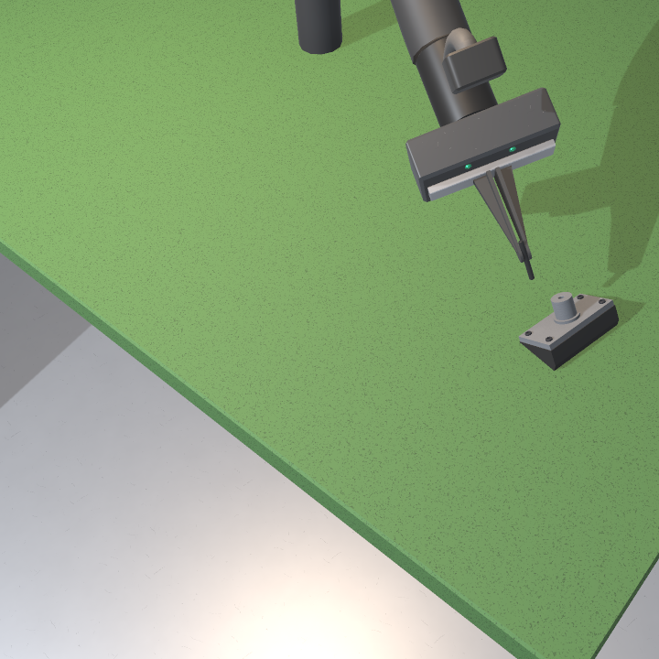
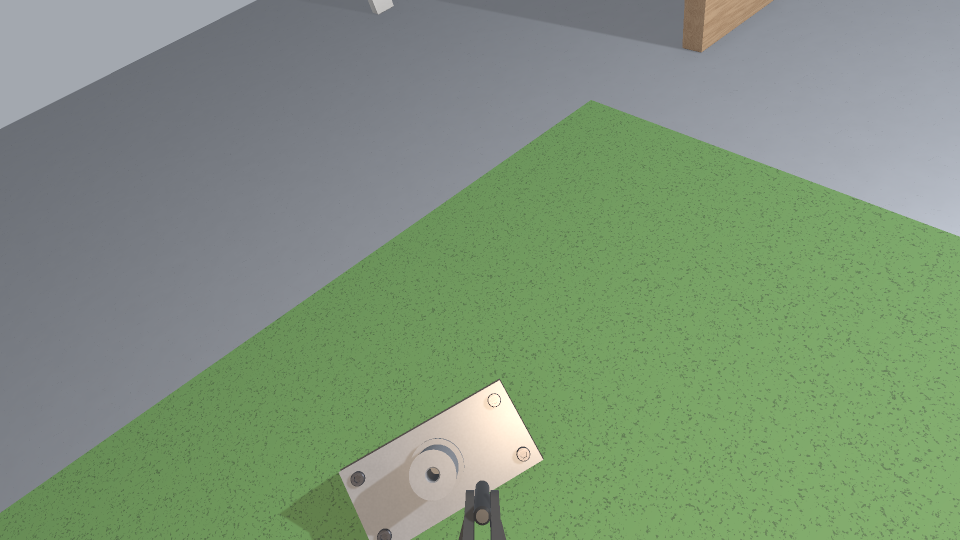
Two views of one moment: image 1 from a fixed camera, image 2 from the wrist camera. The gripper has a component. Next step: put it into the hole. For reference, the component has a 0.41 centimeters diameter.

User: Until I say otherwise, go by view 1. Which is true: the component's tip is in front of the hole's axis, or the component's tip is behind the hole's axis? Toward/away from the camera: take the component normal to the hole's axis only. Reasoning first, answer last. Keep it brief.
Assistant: Tip at (532, 279), hole at (561, 297)
Gap along the axis ≈ 22.6 mm
Pushed straight in, it lands at (540, 305)
Its miss has a component of 1.8 px toward the viewer
Scale that way ≈ 0.58 px/mm
Offset = 1.8 / 0.58 = 3.1 mm
=> In front

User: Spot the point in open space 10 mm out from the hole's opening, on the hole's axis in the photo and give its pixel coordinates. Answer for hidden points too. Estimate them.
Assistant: (557, 285)

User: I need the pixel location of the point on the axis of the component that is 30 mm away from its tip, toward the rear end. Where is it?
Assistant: (521, 243)

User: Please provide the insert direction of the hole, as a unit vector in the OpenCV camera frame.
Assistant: [0.36, 0.85, 0.38]

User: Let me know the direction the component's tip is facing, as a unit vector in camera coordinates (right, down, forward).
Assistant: [0.36, 0.85, 0.38]

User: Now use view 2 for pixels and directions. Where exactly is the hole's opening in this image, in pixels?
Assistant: (432, 474)

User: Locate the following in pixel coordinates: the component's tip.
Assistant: (482, 487)

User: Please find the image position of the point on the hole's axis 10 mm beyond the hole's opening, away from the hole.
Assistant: (429, 480)

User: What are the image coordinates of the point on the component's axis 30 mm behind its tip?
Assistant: (482, 513)

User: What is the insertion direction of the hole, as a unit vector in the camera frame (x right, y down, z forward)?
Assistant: [0.00, 0.24, 0.97]

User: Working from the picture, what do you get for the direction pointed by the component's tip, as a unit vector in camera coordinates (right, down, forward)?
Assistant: [0.00, 0.24, 0.97]

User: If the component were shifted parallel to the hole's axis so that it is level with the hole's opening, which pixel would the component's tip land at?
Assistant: (482, 473)
